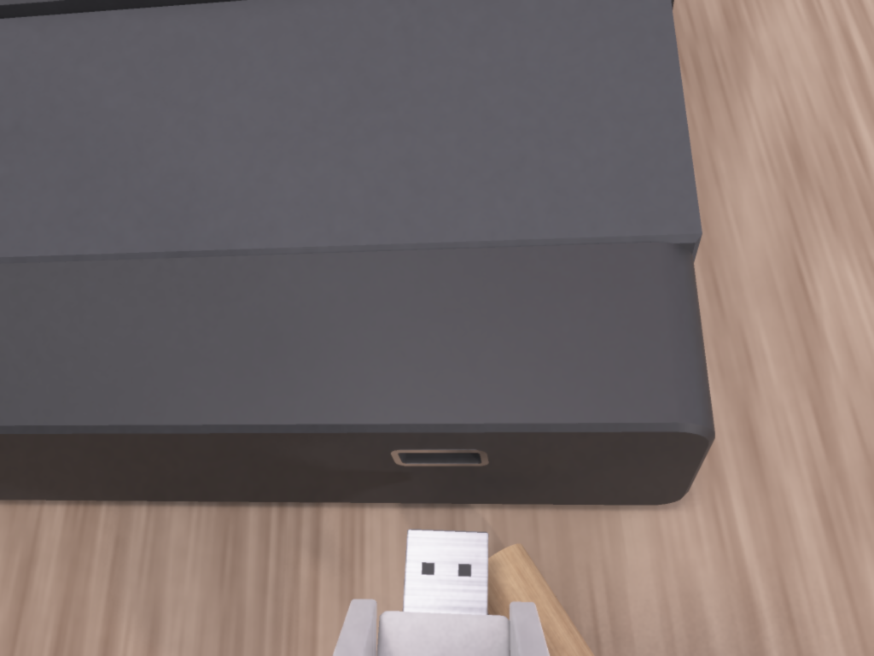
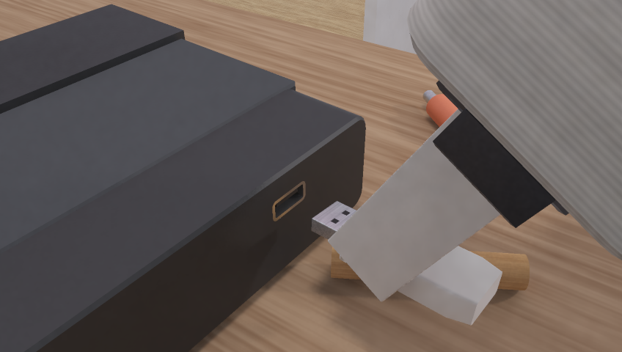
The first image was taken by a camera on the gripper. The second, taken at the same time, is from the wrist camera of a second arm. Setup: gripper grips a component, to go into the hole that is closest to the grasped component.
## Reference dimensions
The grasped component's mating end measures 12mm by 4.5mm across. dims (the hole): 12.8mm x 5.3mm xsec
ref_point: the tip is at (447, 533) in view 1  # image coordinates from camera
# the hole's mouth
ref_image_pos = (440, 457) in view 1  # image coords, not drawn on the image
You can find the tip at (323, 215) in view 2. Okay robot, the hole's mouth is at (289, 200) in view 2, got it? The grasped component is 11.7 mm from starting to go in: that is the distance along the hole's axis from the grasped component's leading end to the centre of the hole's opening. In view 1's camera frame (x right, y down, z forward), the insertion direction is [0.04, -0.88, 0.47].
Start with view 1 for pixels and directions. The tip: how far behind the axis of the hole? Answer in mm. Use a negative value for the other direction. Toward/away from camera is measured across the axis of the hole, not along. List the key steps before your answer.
View 1: tip at (447, 533), hole at (440, 457)
View 2: tip at (323, 215), hole at (289, 200)
Let g be the gap along the axis, d the offset away from view 1's camera, and s the offset to the right in view 1
s ≈ 1.7 mm
In view 1 it looks 11.2 mm out along the axis: 0.95 g + 0.33 d = 11.2
In view 2 it looks -0.9 mm across the axis (down is positive): 0.76 d - 0.65 s = -0.9
Solving: g = 11.7 mm, d = 0.3 mm
So: 0.3
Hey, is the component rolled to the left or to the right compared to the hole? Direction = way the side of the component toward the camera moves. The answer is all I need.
Right
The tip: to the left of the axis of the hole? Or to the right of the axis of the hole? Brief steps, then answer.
Tip at (447, 533), hole at (440, 457)
Gap along the axis ≈ 11.7 mm
Pushed straight in, it lands at (450, 458)
Its miss has a component of 10.6 px to the right
Scale that way ≈ 6.39 px/mm
Offset = 10.6 / 6.39 = 1.7 mm
So: Right
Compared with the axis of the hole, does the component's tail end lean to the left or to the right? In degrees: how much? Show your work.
Tip at (447, 533)
10 mm back along its center line: (445, 603)
If it were straight, that would be at (445, 603)
The difference has a component of 0.2 px to the right
At about 6.95 px/mm, that's 0.2 / 6.95 = 0.0 mm
Its tail end leans asin(0.0 / 10) = 0° that way
So: 0°
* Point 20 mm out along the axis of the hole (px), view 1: (434, 590)
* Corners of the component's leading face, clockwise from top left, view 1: (407, 528), (488, 531), (487, 539), (408, 536)
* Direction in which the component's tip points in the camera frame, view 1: [0.04, -0.88, 0.48]
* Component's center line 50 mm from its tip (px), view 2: (486, 297)
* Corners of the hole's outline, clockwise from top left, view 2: (274, 204), (302, 183), (303, 197), (275, 218)
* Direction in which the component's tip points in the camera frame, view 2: [-0.78, -0.37, 0.50]
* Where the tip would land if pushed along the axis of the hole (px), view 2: (292, 199)
